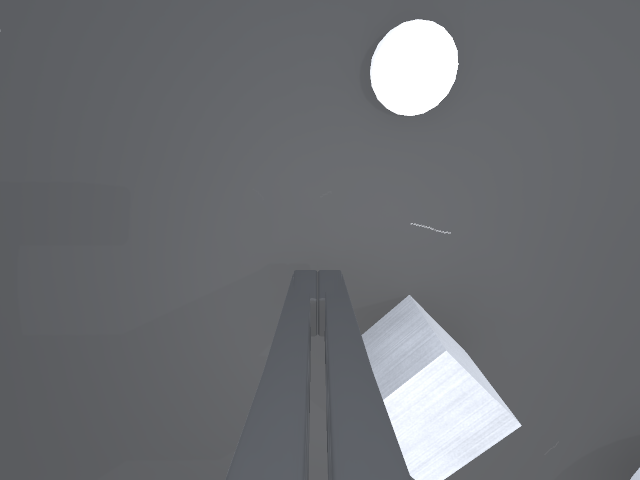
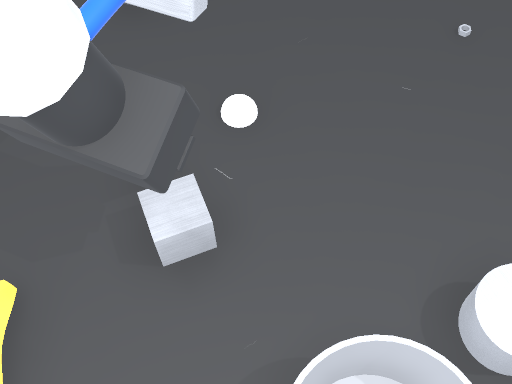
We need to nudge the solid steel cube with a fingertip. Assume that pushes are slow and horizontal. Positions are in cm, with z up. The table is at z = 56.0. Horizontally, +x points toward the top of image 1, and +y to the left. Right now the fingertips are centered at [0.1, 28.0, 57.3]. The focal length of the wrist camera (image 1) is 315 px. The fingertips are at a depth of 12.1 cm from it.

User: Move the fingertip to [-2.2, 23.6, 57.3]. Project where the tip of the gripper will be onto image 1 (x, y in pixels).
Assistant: [424, 340]

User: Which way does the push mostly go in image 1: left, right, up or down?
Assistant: right

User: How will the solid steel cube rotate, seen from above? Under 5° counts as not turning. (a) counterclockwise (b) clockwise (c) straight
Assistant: b

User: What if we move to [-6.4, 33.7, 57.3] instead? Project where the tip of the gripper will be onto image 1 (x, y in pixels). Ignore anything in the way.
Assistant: [185, 426]

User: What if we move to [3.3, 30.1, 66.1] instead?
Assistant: [78, 361]

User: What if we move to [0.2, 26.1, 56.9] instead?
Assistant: [364, 281]

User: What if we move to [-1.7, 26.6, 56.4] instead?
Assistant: [350, 316]

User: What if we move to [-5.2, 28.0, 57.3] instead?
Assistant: [317, 403]

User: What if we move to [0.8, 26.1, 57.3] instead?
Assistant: [368, 271]
